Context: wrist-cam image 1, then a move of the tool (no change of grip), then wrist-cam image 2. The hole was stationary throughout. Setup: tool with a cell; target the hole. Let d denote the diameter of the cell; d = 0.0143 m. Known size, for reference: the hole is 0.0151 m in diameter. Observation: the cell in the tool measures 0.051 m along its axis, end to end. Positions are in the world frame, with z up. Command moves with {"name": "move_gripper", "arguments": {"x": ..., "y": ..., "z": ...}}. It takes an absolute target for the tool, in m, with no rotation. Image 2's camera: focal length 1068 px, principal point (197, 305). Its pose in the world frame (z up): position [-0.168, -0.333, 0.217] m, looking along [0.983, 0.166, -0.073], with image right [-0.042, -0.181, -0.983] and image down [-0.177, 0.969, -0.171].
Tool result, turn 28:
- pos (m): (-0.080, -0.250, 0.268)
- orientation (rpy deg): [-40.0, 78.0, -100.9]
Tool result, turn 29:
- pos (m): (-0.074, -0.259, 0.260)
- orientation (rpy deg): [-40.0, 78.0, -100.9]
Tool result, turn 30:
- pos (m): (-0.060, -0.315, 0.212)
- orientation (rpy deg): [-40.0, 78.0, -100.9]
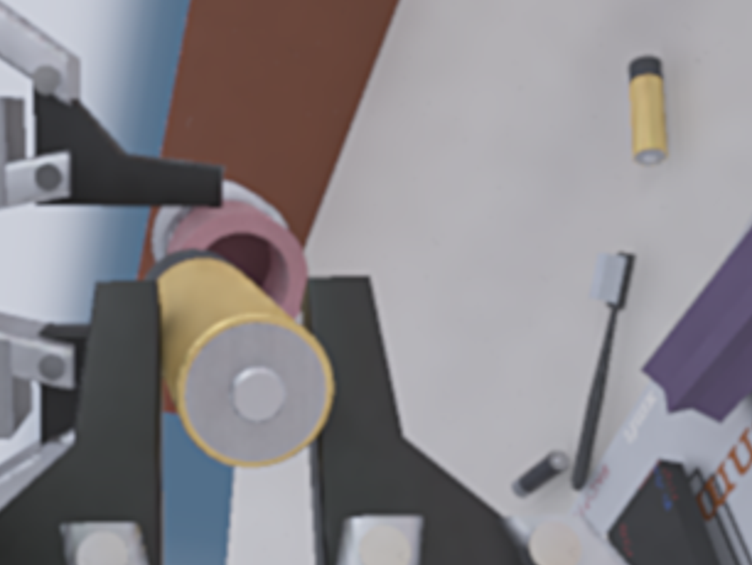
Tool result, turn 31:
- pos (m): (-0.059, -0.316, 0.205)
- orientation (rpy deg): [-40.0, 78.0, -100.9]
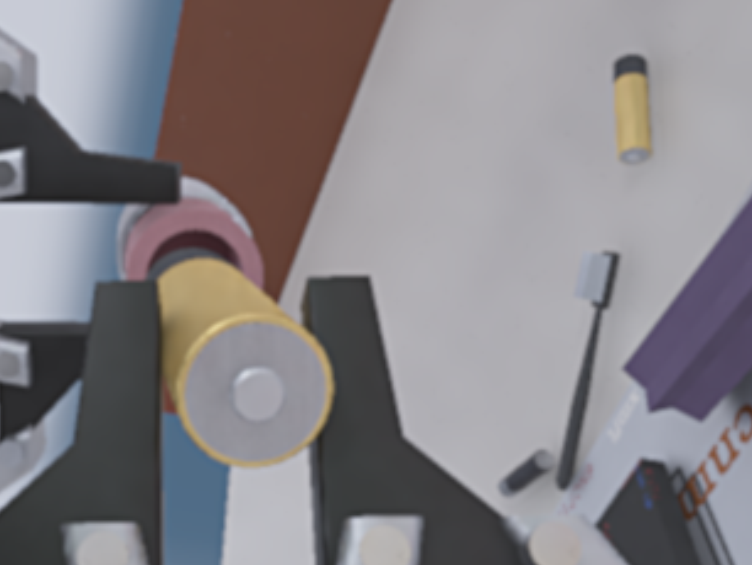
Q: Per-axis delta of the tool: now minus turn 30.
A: (0.001, -0.001, -0.007)

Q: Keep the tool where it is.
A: {"name": "move_gripper", "arguments": {"x": -0.059, "y": -0.316, "z": 0.205}}
